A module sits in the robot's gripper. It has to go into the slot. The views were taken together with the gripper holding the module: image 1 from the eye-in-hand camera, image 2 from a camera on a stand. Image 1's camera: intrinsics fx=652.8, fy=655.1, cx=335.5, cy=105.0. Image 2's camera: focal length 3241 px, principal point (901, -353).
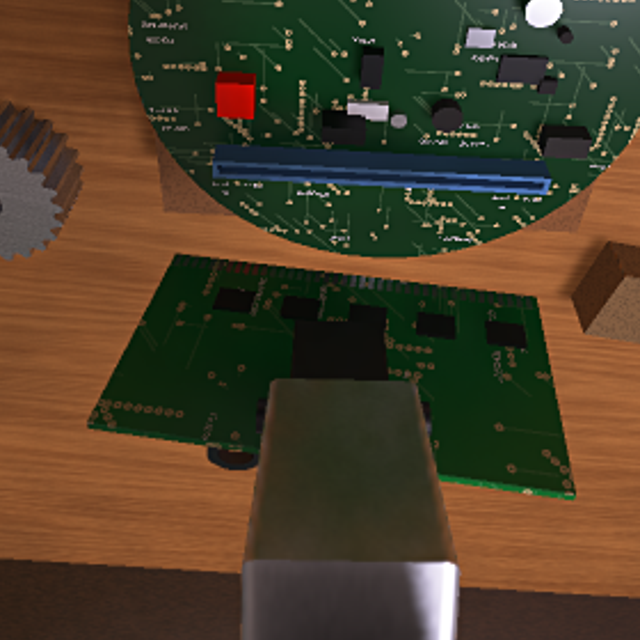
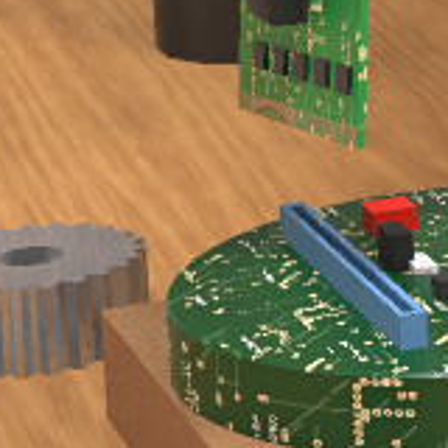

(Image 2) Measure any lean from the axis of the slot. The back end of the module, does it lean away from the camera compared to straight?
Yes
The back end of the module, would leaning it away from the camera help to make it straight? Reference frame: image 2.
No
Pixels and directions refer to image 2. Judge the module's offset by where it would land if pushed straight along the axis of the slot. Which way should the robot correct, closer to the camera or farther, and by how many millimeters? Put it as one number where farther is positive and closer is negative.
-5.4 mm
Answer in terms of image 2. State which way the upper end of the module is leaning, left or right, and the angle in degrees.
Right, 4 degrees
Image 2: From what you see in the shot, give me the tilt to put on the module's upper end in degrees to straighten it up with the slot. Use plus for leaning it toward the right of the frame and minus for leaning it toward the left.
-4°
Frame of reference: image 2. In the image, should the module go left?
No
